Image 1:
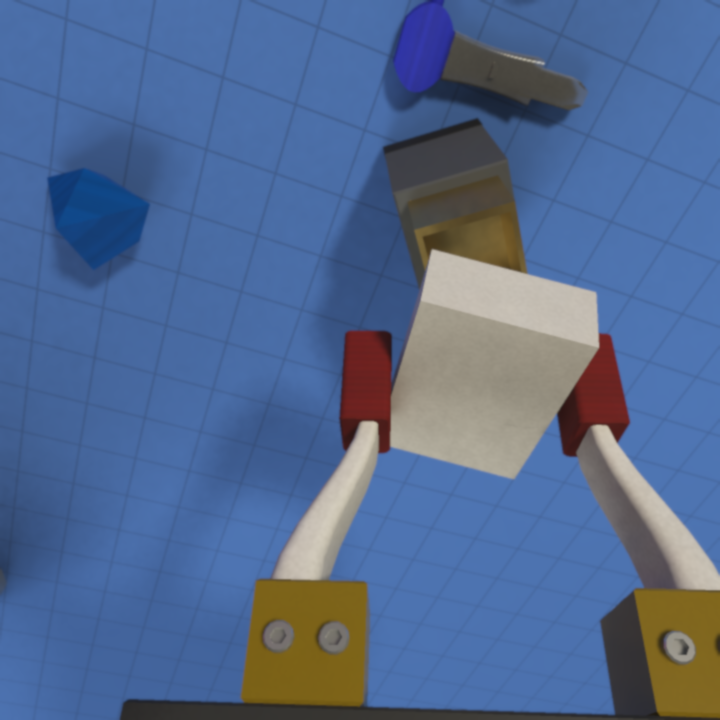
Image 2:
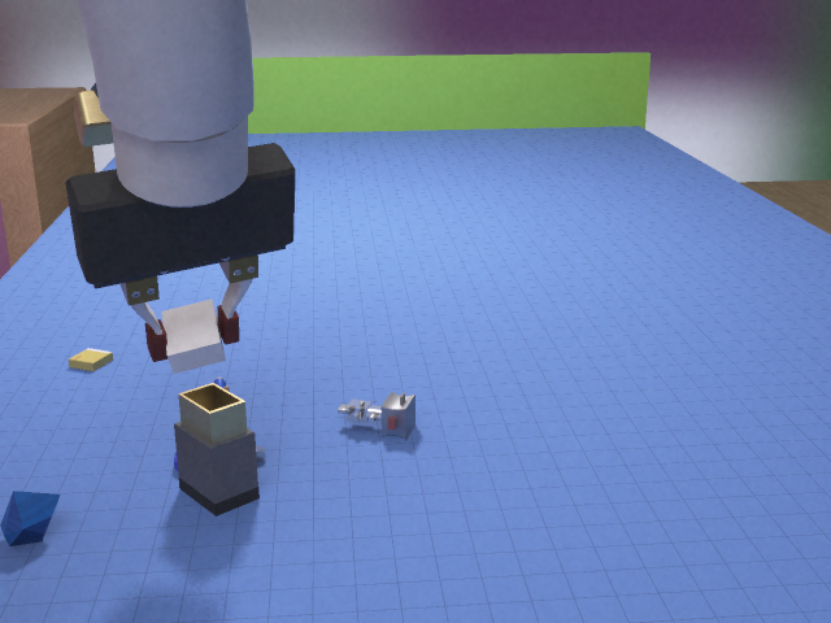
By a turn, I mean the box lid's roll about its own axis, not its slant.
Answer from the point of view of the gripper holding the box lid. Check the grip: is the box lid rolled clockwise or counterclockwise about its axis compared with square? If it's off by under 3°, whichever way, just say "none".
Clockwise
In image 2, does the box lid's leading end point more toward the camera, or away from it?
Away
